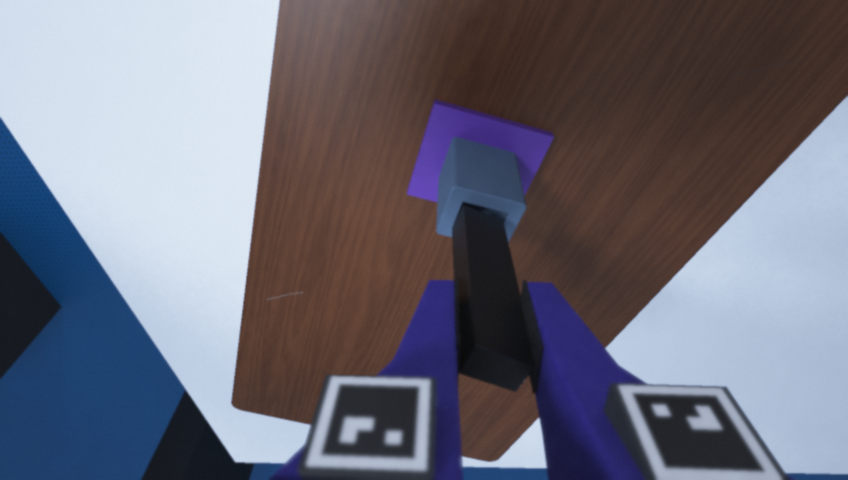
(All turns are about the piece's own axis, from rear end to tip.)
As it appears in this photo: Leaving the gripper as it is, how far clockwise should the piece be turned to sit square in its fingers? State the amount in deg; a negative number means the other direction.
-22.8

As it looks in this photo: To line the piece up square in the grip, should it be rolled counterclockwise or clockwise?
counterclockwise
